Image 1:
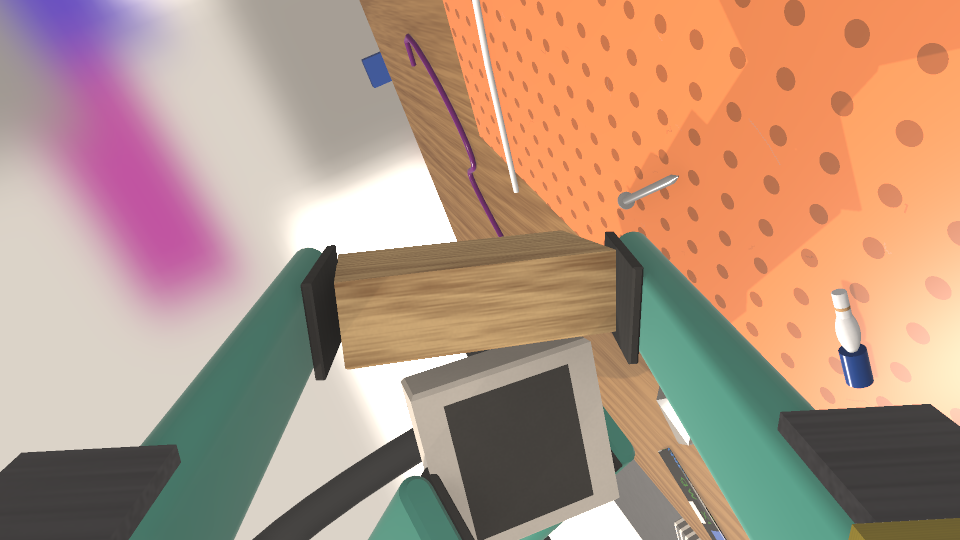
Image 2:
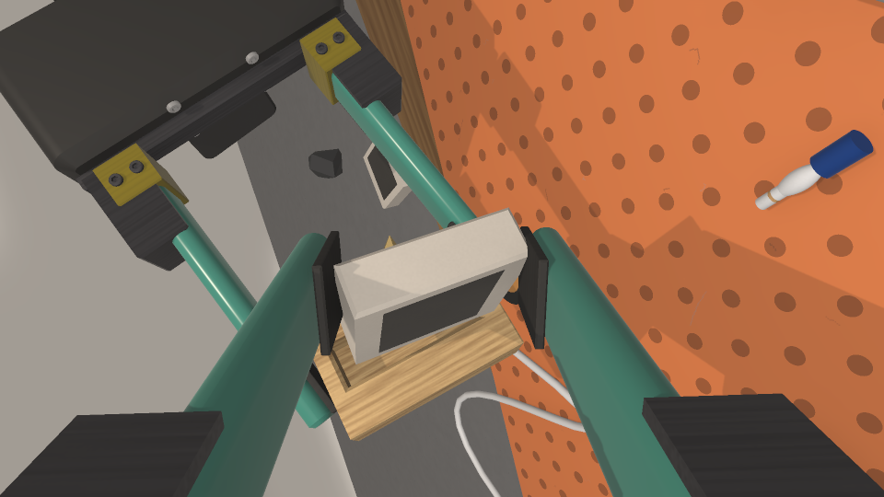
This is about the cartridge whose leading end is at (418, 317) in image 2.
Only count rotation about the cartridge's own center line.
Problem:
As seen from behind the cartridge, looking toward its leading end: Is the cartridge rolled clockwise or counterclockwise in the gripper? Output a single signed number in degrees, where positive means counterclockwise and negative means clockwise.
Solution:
+22

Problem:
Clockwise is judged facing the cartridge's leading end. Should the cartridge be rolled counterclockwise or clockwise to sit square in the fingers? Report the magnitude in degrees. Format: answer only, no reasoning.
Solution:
counterclockwise, 22 degrees

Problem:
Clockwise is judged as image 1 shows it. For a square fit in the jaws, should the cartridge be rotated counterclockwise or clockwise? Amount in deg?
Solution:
counterclockwise, 22 degrees
